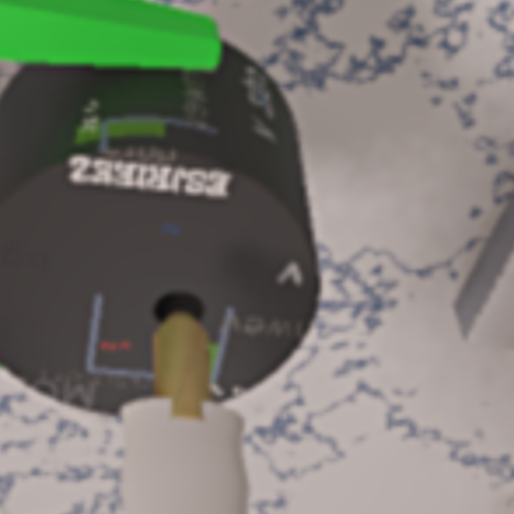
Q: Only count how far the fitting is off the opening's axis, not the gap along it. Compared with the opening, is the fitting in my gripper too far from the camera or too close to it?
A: It's too close to the camera.
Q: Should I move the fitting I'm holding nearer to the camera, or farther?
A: I should move it farther.
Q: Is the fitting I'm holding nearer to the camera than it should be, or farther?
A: It's nearer than it should be.
